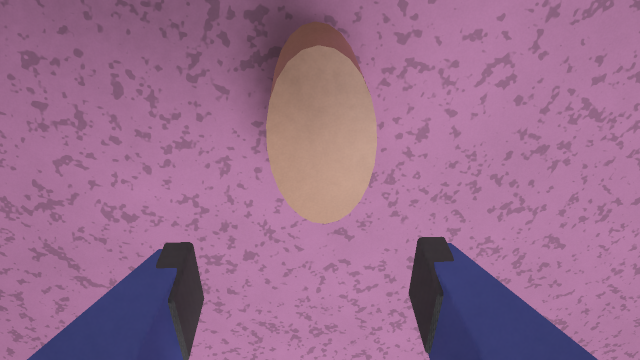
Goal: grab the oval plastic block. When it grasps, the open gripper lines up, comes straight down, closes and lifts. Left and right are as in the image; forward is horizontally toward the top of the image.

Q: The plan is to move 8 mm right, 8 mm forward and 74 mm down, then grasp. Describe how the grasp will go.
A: It's held firmly, and lifts cleanly.

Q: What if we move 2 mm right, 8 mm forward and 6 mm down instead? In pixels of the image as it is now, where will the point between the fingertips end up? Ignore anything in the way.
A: [313, 226]

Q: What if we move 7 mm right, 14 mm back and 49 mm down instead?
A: [325, 200]

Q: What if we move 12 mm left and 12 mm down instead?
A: [258, 239]
